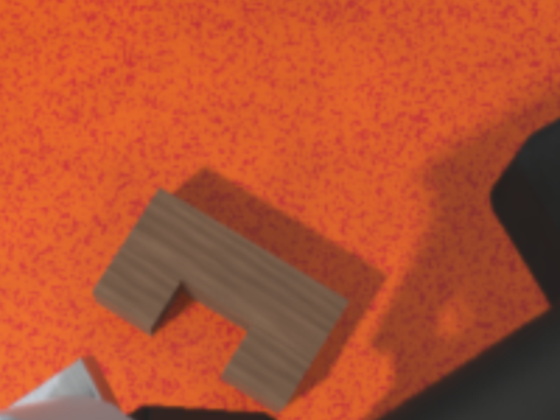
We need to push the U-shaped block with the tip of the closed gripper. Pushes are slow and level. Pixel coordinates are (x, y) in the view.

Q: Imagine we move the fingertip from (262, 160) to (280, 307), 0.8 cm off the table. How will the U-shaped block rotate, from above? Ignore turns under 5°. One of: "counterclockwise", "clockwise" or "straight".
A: clockwise
